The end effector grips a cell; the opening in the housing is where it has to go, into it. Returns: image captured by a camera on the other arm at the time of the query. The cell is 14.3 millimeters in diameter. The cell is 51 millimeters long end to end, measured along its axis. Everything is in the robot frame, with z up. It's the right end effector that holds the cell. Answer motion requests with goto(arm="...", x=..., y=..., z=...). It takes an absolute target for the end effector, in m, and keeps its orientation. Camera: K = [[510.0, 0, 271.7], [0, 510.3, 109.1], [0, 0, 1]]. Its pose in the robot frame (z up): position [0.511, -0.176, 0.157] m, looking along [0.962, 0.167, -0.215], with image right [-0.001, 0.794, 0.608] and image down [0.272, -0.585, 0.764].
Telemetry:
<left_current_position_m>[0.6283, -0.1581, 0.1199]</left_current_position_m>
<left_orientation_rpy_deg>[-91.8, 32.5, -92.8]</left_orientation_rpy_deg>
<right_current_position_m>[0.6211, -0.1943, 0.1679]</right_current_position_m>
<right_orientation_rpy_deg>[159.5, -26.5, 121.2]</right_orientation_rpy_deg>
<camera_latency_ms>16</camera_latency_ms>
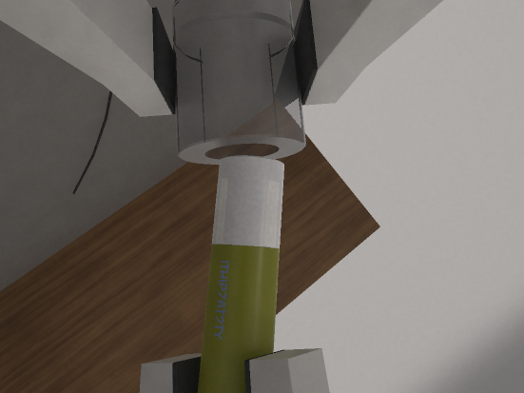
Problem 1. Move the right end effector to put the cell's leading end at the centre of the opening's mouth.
goto(arm="right", x=0.6252, y=-0.1945, z=0.1641)
